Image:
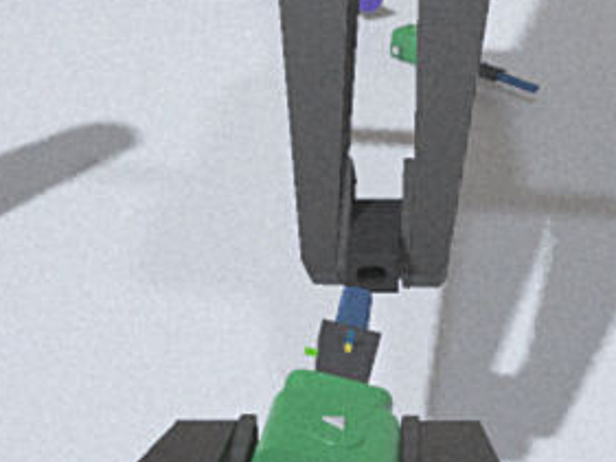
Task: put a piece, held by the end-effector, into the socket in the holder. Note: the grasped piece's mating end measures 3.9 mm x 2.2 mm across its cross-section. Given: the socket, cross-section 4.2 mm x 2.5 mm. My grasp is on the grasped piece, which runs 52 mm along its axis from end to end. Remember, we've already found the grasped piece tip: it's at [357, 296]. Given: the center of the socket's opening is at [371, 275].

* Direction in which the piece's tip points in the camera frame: [0.01, -0.08, 1.00]
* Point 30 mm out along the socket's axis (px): [357, 388]
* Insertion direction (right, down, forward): [0.02, -0.19, 0.98]
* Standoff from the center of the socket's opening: 14.3 mm
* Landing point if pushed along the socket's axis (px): [363, 250]
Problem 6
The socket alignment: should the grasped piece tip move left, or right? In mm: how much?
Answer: Right, 1.5 mm
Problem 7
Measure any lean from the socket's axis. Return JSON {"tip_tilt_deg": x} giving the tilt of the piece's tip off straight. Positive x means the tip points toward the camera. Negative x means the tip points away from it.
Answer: {"tip_tilt_deg": -6}
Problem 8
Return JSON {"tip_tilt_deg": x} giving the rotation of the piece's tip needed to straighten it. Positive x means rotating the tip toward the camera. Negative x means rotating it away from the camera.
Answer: {"tip_tilt_deg": 6}
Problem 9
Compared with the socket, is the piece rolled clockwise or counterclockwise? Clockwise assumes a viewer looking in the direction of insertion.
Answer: Clockwise
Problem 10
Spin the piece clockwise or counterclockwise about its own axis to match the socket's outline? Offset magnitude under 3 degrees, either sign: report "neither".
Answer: Counterclockwise
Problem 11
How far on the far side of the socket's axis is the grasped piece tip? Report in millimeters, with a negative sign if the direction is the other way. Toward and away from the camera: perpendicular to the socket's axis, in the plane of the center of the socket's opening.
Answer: -3.3
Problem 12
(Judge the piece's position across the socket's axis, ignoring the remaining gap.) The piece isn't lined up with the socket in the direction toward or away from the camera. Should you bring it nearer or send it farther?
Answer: Farther
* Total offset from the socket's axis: 3.6 mm
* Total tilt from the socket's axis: 6 degrees
